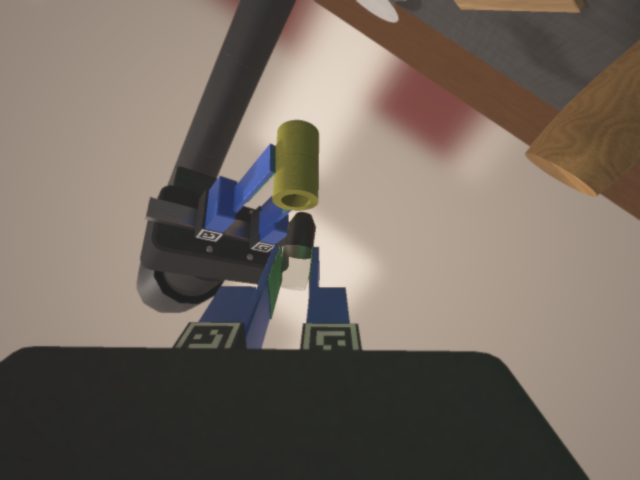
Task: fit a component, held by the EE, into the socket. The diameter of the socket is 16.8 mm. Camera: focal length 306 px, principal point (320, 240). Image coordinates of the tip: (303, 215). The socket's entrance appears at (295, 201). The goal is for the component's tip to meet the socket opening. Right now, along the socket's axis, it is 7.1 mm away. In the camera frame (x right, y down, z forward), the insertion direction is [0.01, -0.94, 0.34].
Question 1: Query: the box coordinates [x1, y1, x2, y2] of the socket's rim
[281, 194, 310, 207]
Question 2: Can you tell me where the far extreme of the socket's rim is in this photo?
(295, 207)
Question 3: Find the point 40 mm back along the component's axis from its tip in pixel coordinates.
(293, 282)
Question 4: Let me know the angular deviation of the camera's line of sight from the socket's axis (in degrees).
63°
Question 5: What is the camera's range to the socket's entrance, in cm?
18.0 cm
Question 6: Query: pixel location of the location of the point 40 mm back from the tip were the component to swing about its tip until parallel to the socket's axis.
(301, 282)
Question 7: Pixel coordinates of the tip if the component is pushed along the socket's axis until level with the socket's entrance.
(304, 204)
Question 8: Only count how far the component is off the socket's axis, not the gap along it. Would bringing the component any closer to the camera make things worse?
No
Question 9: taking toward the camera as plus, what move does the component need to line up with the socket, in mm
+3.6 mm
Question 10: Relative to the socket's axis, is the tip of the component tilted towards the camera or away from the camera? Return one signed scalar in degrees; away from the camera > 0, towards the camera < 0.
-2
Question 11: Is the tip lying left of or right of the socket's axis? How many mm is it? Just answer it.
Right, 5.2 mm
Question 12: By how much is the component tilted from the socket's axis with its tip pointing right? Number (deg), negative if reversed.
6
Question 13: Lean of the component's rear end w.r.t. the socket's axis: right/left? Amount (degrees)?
Left, 6°
